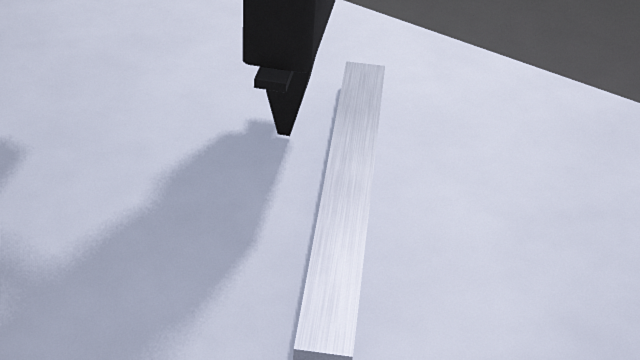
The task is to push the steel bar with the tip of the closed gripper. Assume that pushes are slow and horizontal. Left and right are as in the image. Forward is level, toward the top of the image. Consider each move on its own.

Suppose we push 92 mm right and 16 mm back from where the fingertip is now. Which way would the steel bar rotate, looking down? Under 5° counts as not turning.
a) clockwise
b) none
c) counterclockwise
a

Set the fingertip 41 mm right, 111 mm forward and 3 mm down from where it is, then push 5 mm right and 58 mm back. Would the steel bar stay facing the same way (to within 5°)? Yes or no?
Yes

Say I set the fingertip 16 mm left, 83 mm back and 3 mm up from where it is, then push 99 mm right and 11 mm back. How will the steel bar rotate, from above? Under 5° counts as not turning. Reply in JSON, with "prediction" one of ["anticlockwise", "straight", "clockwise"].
{"prediction": "anticlockwise"}

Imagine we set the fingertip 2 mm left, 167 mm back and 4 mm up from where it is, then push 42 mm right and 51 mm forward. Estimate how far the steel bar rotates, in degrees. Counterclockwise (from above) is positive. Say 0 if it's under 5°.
13

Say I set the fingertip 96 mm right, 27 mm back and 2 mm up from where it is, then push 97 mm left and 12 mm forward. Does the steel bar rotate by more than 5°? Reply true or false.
true

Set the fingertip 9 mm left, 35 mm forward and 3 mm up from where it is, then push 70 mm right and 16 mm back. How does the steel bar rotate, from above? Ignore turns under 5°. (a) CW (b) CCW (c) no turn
a

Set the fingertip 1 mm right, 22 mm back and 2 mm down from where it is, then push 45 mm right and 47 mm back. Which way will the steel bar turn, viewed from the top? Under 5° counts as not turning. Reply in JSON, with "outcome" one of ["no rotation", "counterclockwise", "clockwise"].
{"outcome": "no rotation"}

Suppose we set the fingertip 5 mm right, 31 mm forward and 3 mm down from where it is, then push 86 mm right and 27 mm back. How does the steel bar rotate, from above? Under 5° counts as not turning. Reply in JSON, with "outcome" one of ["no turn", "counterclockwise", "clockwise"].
{"outcome": "clockwise"}

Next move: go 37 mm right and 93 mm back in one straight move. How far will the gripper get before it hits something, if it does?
About 48 mm

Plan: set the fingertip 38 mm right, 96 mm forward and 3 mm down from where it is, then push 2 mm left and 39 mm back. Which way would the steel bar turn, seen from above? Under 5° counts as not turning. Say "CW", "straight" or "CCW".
straight
